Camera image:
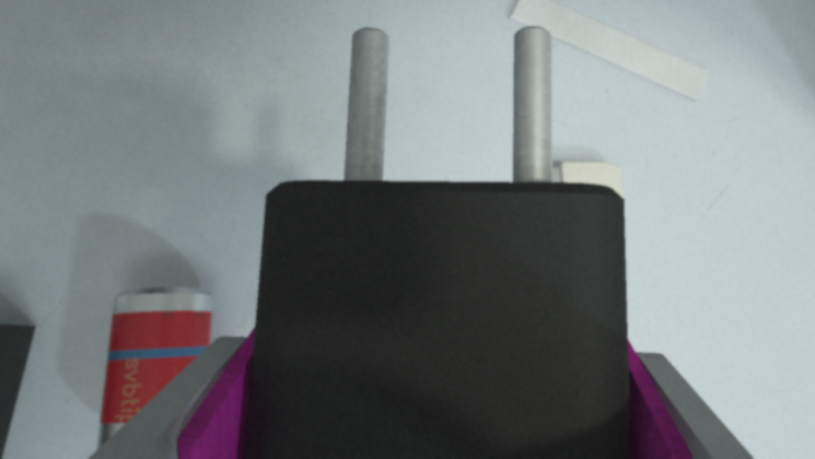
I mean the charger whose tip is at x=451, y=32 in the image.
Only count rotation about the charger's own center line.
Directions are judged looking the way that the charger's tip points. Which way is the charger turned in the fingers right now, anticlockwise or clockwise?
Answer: Anticlockwise
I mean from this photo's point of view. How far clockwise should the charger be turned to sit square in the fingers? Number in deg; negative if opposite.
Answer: 6.3
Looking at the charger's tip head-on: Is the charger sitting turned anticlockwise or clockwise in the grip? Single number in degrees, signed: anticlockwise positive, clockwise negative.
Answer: -6.3
